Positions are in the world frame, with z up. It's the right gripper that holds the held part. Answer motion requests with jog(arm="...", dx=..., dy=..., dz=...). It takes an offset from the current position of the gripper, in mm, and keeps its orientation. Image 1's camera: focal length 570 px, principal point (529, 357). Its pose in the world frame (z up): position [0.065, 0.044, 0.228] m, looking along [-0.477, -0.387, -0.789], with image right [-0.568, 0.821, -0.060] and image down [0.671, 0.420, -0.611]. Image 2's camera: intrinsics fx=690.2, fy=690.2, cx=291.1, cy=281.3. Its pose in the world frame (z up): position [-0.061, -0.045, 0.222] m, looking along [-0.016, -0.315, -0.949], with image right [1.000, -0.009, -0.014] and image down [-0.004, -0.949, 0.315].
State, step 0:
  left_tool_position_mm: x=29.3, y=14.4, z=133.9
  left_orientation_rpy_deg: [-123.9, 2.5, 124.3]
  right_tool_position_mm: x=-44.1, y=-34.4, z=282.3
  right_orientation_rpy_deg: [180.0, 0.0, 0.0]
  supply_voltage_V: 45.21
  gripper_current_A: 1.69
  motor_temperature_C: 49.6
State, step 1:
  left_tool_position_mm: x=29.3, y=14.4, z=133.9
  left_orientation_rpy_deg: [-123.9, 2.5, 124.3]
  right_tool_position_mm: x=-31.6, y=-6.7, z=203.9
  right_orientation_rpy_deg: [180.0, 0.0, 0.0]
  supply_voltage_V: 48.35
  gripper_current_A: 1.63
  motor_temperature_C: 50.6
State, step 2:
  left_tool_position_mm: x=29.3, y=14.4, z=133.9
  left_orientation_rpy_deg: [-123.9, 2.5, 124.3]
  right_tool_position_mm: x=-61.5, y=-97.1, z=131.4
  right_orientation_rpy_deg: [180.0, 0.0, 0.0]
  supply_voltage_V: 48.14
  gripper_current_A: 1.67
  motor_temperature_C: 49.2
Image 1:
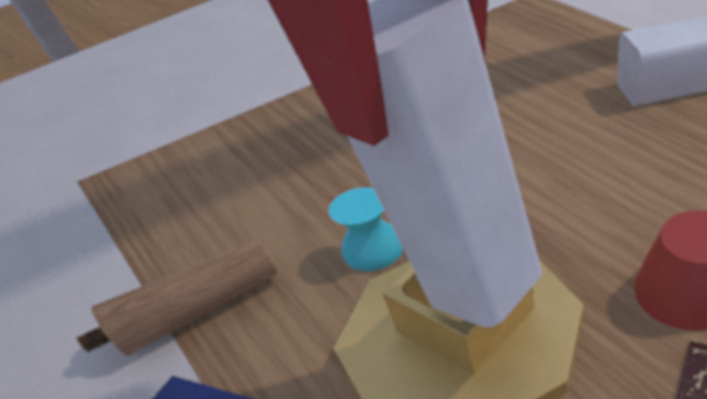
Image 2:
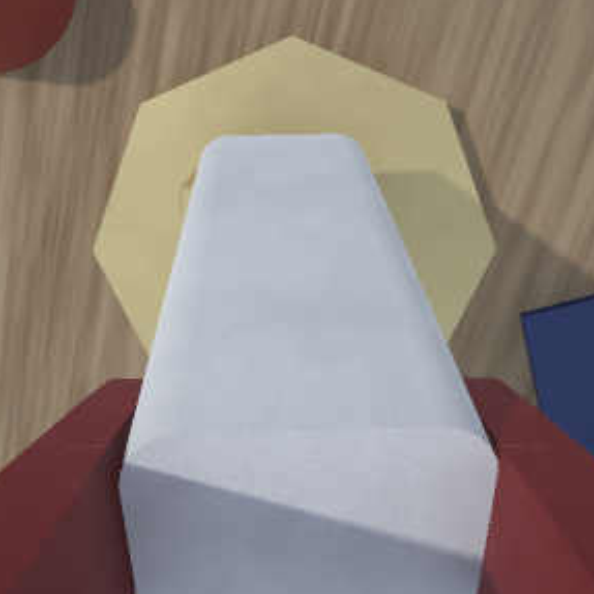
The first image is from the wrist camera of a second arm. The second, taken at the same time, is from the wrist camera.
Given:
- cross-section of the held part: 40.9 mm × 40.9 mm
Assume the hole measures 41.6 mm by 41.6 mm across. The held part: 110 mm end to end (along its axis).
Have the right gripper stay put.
jog(arm="right", dx=0.0, dy=0.0, dz=0.0)
